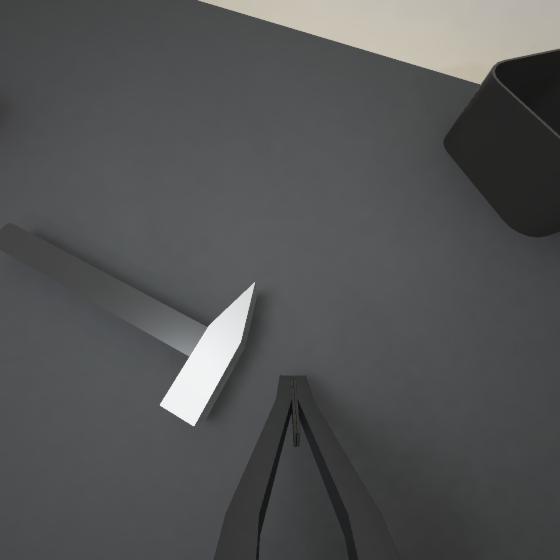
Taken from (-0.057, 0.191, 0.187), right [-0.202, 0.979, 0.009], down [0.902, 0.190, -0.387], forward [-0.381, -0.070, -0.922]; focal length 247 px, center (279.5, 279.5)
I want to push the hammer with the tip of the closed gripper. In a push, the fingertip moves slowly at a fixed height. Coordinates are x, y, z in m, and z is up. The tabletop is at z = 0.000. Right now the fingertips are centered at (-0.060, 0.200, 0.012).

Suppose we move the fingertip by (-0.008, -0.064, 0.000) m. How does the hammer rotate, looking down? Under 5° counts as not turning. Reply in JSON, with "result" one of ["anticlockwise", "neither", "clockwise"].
{"result": "neither"}
